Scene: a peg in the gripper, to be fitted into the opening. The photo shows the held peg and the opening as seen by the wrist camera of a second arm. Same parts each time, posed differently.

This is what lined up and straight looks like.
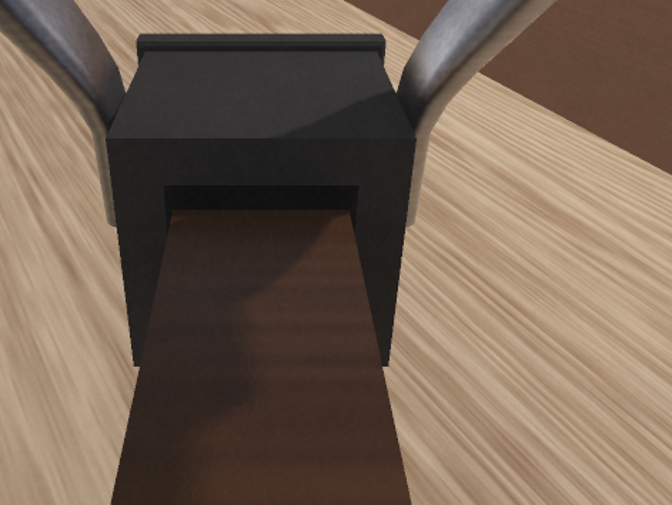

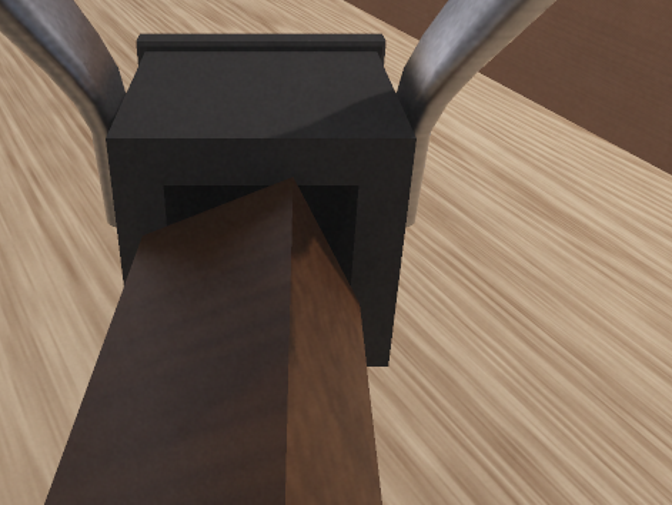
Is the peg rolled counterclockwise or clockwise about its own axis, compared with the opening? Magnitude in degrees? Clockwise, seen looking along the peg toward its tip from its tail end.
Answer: Counterclockwise, 26°
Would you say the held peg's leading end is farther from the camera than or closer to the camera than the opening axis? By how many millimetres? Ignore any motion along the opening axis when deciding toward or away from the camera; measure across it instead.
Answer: 0.0 mm
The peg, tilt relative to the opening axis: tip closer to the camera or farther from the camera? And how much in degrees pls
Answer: 0°
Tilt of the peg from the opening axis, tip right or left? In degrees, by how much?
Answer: Right, 3°
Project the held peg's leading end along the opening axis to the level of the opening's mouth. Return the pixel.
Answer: [253, 264]

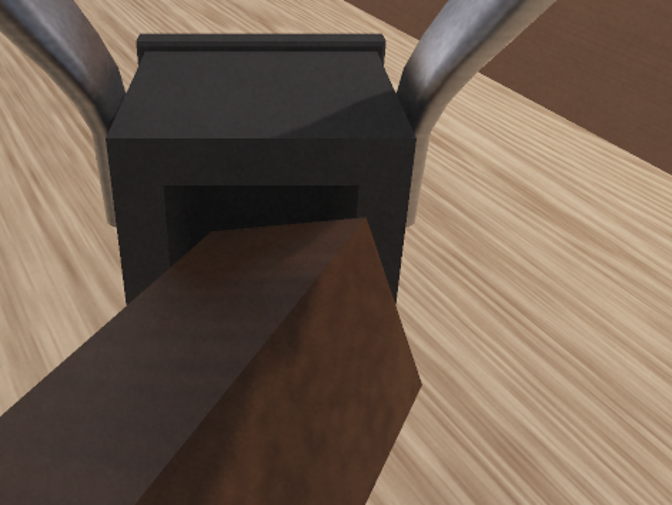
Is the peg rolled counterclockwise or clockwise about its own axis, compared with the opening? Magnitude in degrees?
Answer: Counterclockwise, 23°
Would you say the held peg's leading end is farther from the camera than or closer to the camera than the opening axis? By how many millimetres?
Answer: Closer, 1.8 mm
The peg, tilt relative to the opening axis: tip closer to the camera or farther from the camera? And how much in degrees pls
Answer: Farther, 3°
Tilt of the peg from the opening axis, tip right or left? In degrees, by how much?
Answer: Right, 30°
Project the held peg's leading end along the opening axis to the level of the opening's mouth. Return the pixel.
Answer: [306, 251]

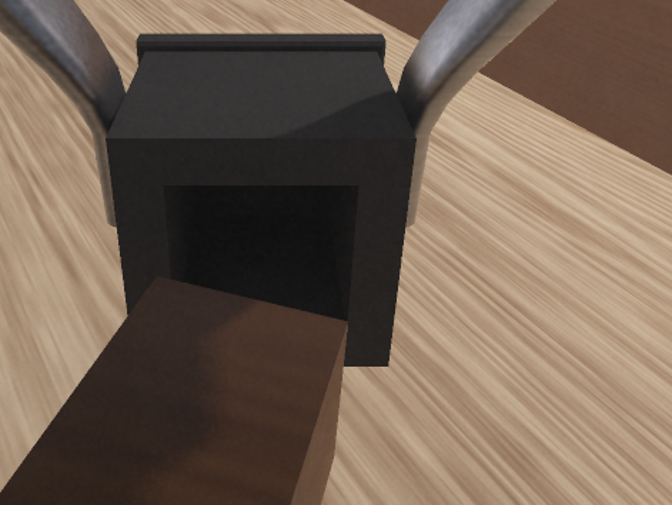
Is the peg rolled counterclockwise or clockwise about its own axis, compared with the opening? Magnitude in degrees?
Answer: Clockwise, 1°
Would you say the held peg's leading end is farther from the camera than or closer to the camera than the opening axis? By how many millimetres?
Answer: Farther, 2.4 mm
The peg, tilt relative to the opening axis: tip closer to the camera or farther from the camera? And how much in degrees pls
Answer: Closer, 2°
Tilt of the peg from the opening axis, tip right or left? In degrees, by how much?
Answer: Right, 19°
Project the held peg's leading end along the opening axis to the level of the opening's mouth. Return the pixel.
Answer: [250, 277]

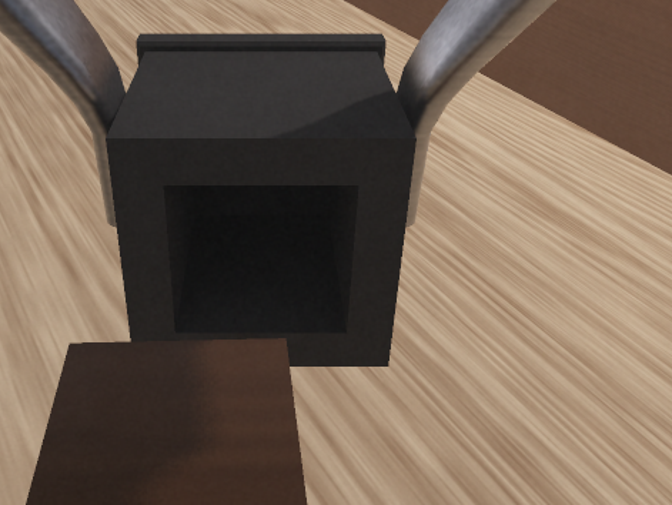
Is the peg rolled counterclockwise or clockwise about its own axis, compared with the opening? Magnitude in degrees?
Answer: Clockwise, 1°
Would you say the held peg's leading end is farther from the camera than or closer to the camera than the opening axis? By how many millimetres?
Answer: Farther, 4.1 mm
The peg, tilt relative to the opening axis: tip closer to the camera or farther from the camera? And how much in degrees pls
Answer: 0°
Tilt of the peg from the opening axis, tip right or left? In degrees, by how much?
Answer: Left, 3°
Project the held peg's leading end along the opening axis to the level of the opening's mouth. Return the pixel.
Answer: [199, 283]

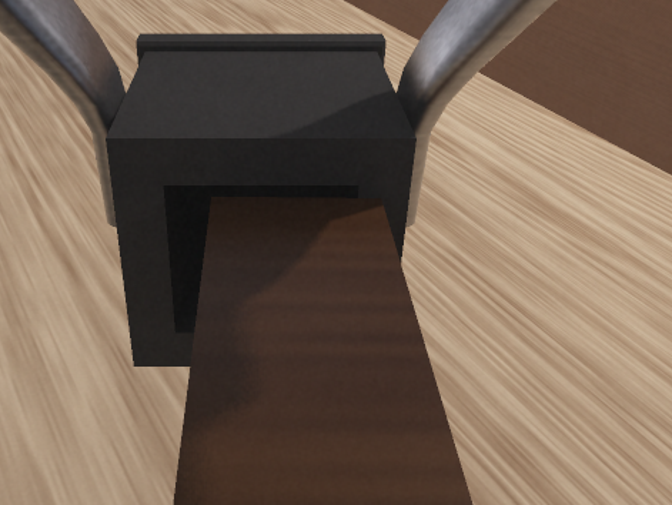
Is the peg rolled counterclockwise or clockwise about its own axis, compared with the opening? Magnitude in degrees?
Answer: Clockwise, 1°
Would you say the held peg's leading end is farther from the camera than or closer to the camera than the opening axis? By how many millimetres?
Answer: Farther, 0.4 mm
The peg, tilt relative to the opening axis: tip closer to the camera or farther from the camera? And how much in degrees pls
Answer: 0°
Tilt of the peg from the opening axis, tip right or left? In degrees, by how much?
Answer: 0°
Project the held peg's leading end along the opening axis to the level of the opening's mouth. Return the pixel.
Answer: [293, 265]
